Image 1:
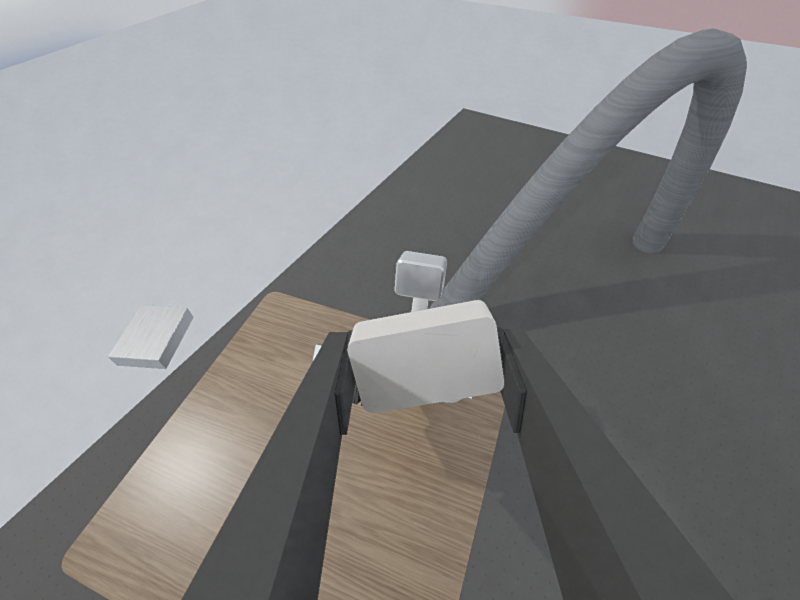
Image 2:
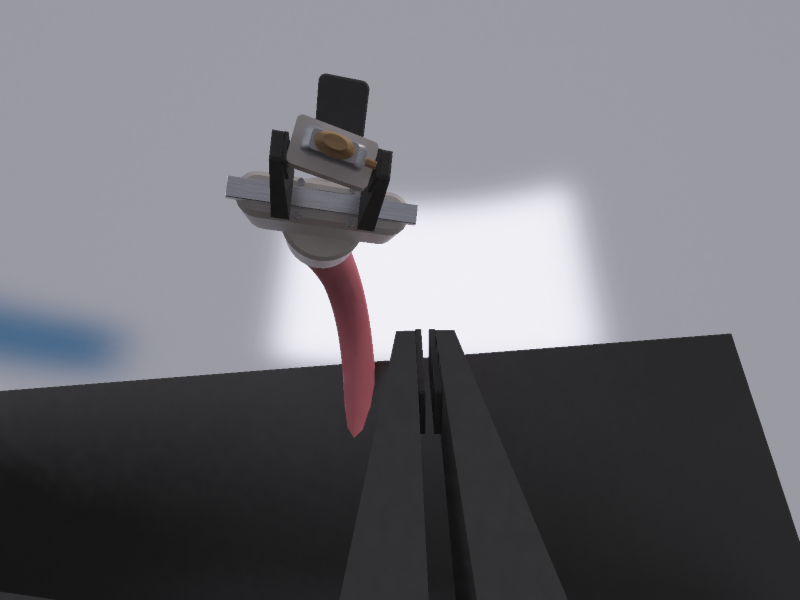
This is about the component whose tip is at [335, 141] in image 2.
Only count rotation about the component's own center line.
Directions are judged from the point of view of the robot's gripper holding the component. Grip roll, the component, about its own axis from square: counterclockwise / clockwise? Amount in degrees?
Counterclockwise, 10°
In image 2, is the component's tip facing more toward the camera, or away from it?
Toward
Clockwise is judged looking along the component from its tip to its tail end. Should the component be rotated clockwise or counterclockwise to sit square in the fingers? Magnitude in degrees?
Counterclockwise, 10°
